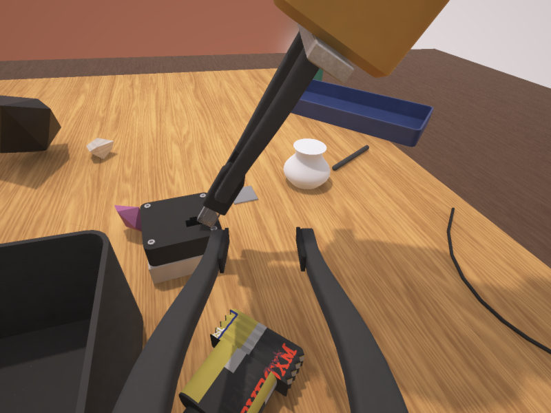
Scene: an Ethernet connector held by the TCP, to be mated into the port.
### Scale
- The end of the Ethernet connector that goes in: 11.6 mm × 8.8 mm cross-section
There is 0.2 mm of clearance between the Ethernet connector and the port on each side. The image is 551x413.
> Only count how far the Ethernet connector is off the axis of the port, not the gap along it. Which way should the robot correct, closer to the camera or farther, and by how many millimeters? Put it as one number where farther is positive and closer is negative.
+6.7 mm

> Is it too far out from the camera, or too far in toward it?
Too far in toward the camera, 6.7 mm.

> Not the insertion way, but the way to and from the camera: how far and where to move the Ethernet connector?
6.7 mm farther from the camera

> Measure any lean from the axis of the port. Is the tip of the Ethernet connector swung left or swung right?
It's swung left.

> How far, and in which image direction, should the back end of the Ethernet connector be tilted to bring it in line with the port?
31° to the left

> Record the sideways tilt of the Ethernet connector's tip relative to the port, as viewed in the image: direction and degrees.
Left, 31°

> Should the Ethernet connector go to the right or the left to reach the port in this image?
The left

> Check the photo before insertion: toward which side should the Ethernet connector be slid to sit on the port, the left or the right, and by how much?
The left, 7.1 mm

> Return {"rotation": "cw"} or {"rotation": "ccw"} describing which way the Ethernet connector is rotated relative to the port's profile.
{"rotation": "cw"}
